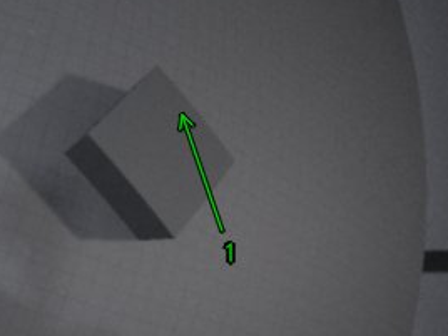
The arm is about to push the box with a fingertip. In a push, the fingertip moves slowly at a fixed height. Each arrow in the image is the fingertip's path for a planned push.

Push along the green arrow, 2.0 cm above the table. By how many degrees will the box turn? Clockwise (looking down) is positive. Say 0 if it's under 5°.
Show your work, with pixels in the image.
The push goes from (222, 230) to (182, 114).
In the image, it goes mostly up.
The center of mass is at (150, 155).
The push's line passes right of the center of mass.
Pushing up, right of the center of mass, turns it counterclockwise.
Answer: -42
